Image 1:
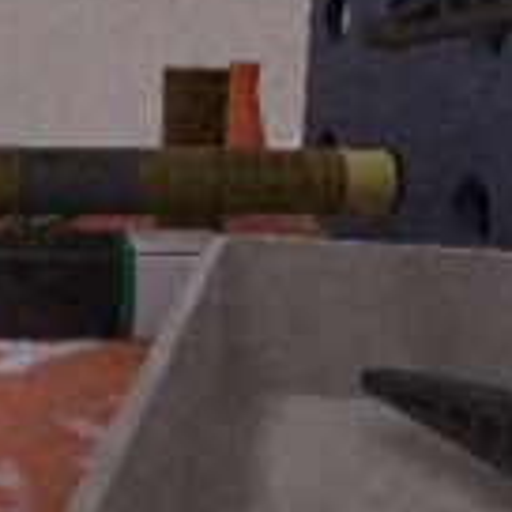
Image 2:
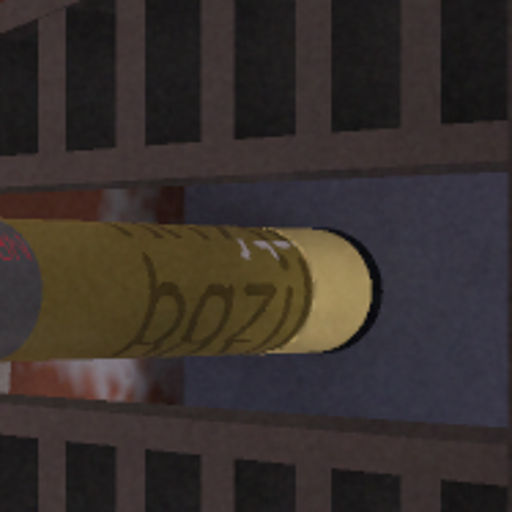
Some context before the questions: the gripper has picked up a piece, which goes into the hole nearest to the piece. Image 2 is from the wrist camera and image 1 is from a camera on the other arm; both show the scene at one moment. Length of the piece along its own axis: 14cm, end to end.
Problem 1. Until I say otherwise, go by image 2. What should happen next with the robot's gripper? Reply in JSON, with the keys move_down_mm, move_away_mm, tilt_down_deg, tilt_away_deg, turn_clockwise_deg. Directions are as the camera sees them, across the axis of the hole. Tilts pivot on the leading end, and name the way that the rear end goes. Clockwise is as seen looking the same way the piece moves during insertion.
{"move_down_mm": 0.0, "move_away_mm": 0.0, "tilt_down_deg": 0, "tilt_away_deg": 0, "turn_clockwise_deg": 0}
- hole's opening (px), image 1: (389, 182)
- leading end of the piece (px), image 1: (385, 182)
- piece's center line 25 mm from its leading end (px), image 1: (293, 181)
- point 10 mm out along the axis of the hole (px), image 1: (353, 182)
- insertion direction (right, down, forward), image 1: [0.94, 0.00, 0.33]
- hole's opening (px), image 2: (318, 290)
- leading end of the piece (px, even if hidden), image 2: (314, 290)
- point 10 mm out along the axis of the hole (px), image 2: (275, 291)
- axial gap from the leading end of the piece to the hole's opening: 1.1 mm
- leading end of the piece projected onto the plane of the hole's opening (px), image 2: (318, 290)
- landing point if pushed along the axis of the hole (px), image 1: (389, 182)
